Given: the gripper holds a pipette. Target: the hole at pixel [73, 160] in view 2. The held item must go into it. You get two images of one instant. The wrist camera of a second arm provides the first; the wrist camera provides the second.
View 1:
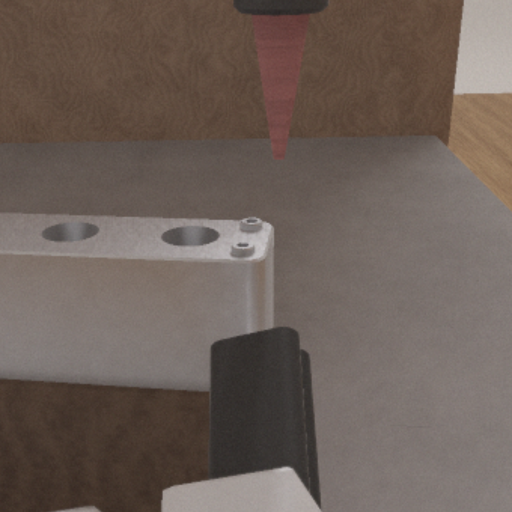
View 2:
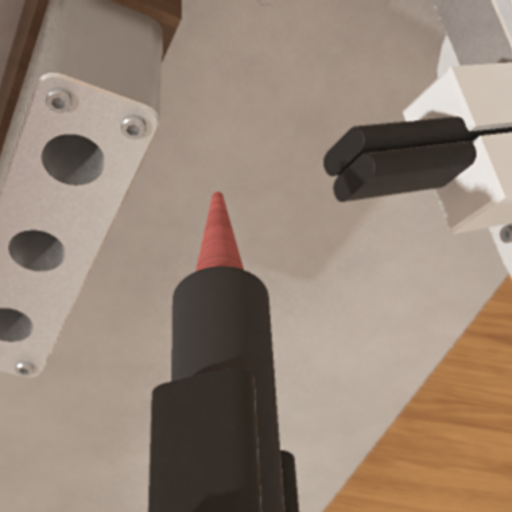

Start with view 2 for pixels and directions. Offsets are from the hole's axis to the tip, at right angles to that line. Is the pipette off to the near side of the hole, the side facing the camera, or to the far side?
near

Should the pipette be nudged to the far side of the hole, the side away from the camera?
Yes

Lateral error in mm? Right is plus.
30.8 mm

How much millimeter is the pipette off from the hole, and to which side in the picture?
30.8 mm to the right
